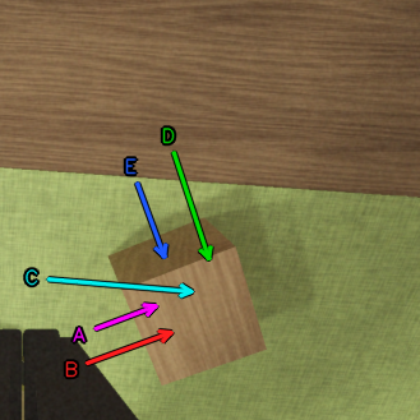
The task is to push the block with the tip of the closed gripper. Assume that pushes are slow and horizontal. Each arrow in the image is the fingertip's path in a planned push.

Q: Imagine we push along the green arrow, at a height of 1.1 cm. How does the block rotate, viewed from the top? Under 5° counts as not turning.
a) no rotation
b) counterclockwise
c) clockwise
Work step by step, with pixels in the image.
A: The push goes from (174, 152) to (208, 258).
In the image, it goes mostly down.
The center of mass is at (183, 300). Projected to the push's height, it's at (177, 291).
The push's line passes right of the center of mass.
Pushing down, right of the center of mass, turns it clockwise.
Answer: c
